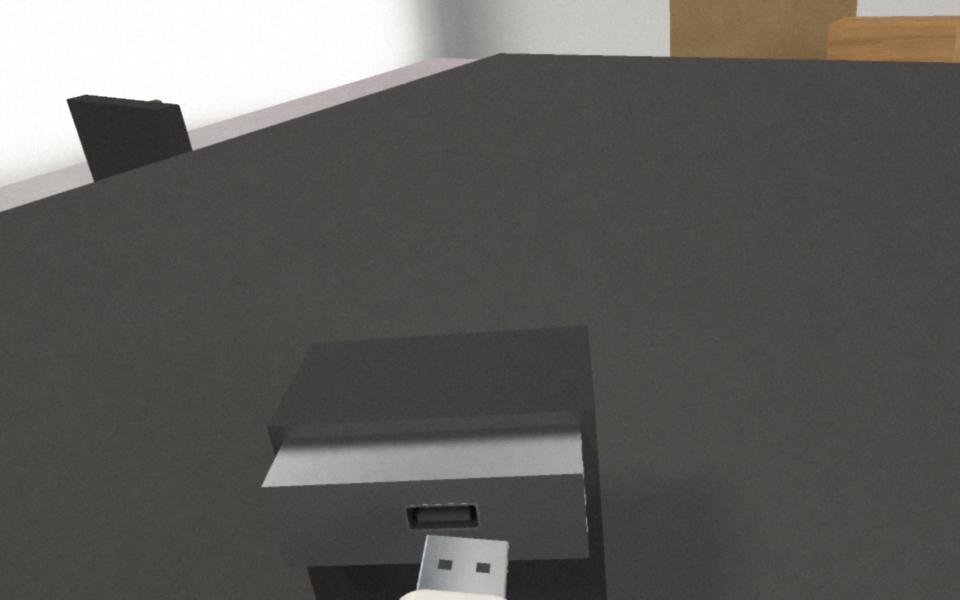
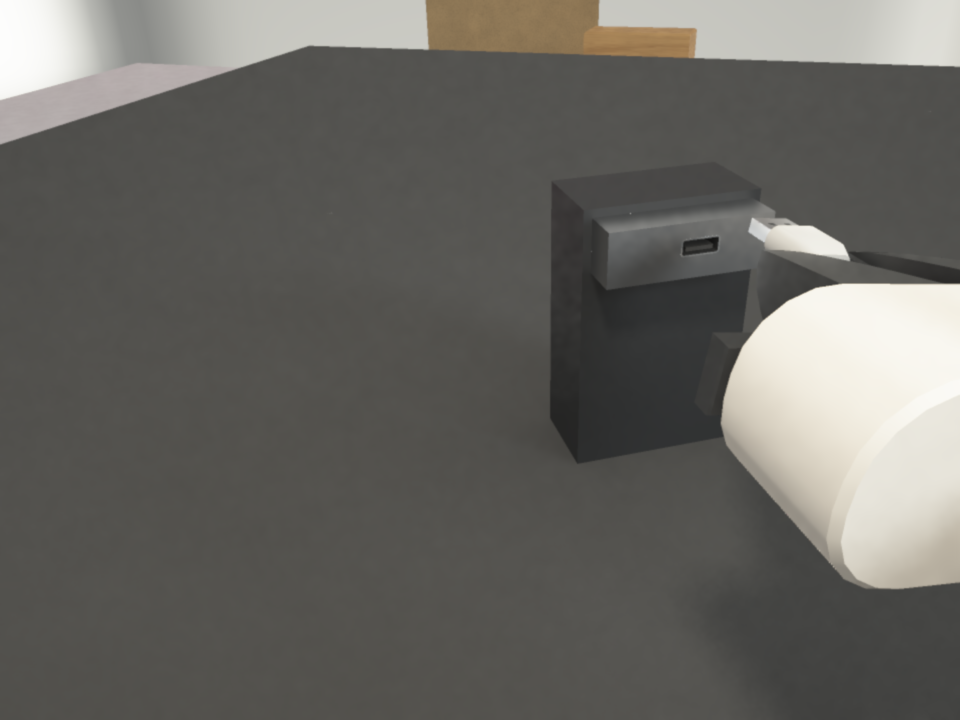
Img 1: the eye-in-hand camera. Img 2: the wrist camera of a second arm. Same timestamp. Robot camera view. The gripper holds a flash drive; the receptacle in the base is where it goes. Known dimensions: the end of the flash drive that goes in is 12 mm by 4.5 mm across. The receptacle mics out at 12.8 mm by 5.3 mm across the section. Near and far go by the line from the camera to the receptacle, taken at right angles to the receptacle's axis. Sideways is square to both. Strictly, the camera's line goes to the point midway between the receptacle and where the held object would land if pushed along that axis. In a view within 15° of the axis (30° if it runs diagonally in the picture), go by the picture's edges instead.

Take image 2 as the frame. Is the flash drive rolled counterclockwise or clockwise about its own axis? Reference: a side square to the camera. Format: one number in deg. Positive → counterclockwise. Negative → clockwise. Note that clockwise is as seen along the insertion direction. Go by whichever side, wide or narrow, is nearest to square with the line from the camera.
25

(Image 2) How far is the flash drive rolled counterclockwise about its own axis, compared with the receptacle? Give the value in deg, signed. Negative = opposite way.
-9

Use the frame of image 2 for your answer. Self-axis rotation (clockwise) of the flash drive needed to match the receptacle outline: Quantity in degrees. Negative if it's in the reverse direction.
-9
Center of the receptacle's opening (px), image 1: x=442, y=517
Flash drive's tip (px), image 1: x=467, y=548
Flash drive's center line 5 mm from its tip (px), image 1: x=464, y=574
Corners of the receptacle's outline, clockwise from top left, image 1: x=405, y=507, x=475, y=504, x=478, y=527, x=410, y=529
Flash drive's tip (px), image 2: x=767, y=225
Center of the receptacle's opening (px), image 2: x=700, y=246
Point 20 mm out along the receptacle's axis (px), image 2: x=731, y=269
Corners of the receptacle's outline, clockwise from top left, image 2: x=683, y=241, x=719, y=236, x=717, y=251, x=681, y=256
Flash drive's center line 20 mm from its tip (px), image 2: x=806, y=249
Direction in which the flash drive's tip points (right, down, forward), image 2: [-0.24, -0.47, 0.85]
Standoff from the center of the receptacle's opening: 22.9 mm
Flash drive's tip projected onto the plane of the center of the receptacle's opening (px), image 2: x=729, y=201
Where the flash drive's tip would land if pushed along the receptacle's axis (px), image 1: x=479, y=451
